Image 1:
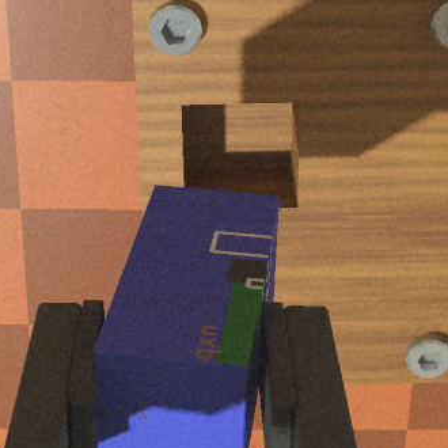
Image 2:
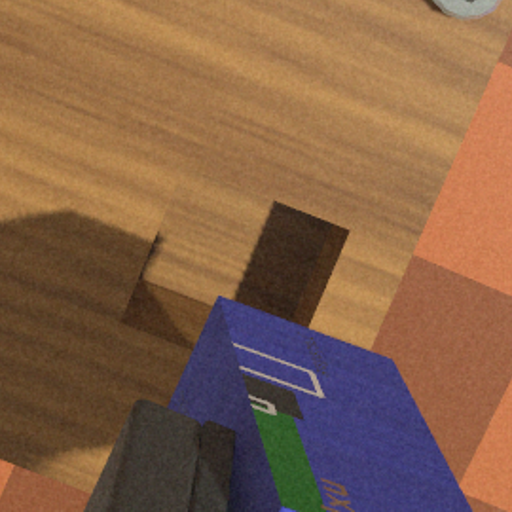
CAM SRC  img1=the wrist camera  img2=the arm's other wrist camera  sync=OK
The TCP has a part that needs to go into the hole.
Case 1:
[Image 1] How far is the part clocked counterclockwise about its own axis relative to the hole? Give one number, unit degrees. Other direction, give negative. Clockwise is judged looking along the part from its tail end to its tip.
-2

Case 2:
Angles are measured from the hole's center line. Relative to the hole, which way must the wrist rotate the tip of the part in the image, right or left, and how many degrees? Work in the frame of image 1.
Left, 9 degrees

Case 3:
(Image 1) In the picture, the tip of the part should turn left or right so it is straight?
left

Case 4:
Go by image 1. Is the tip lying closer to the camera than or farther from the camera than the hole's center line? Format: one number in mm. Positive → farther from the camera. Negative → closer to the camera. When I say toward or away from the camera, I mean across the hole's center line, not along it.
-0.5

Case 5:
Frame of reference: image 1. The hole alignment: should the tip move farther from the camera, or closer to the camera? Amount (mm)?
0.5 mm farther

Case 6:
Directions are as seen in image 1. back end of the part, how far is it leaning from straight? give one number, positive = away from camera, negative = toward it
+2°

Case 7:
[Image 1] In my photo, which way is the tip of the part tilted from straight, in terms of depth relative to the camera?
Toward the camera
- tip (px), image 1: (215, 242)
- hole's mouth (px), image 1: (240, 157)
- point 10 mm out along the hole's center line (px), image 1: (243, 190)
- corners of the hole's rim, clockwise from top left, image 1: (181, 105), (299, 102), (297, 207), (184, 210)
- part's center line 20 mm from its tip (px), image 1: (189, 343)
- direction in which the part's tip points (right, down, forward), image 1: [0.16, -0.50, 0.85]
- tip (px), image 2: (266, 411)
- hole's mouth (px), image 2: (234, 276)
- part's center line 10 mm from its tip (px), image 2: (286, 474)
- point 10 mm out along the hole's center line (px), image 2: (229, 318)
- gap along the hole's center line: 24.4 mm
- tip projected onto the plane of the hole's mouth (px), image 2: (273, 295)
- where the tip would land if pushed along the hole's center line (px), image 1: (212, 155)
